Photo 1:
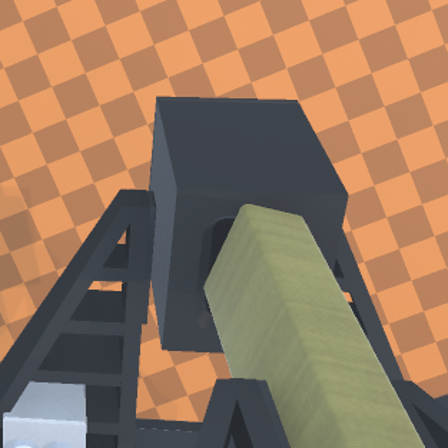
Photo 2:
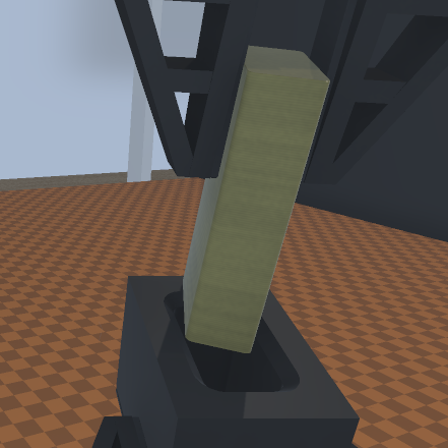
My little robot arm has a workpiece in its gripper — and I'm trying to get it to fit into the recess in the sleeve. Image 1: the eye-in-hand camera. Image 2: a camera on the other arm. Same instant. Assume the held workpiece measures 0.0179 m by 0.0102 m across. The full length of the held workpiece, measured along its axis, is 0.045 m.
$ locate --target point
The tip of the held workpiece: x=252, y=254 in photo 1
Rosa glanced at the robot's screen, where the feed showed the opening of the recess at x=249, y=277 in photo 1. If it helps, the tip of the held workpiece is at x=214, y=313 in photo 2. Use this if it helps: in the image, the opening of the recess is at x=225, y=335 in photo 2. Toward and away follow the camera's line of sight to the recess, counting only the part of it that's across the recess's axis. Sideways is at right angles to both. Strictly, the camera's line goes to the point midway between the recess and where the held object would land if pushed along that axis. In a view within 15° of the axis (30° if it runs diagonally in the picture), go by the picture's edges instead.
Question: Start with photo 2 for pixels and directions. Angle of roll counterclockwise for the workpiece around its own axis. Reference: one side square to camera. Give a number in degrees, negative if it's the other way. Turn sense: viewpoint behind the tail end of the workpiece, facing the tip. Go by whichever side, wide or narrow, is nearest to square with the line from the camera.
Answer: 12
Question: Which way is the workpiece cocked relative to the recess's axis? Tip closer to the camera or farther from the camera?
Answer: Closer
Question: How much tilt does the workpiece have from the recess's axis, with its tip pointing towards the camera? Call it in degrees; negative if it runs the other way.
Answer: 2
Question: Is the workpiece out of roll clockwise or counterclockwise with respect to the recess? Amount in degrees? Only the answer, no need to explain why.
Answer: Clockwise, 15°
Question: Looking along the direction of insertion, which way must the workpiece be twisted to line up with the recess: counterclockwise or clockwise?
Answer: counterclockwise
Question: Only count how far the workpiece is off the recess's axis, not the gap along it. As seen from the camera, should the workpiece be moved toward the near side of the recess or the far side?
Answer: near
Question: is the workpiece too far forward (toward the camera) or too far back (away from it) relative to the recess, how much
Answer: too far back, 4 mm
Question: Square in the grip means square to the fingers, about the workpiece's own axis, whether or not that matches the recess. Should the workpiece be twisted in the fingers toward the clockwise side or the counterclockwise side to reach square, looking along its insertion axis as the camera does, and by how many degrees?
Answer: the counterclockwise side, 15 degrees
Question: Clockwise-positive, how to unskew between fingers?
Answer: -15°
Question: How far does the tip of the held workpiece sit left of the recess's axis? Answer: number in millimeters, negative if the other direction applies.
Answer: 2
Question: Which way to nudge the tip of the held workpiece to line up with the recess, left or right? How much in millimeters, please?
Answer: Right, 2 mm
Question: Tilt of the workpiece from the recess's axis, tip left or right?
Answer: Left
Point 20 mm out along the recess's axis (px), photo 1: x=280, y=376
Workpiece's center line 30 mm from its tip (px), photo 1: x=318, y=414
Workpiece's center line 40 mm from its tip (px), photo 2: x=269, y=92
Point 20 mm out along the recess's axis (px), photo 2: x=246, y=232
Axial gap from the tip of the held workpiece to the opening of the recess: 1 mm
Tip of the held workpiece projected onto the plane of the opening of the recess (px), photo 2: x=213, y=315
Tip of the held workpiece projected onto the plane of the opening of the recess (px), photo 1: x=251, y=251
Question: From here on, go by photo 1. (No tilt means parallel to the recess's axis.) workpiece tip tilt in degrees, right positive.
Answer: -3
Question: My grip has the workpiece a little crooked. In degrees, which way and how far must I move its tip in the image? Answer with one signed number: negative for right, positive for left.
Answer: -3°
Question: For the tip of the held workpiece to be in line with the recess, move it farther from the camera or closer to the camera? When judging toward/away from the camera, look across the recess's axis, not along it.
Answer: Farther
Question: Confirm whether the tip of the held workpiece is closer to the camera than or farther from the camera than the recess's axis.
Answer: Closer
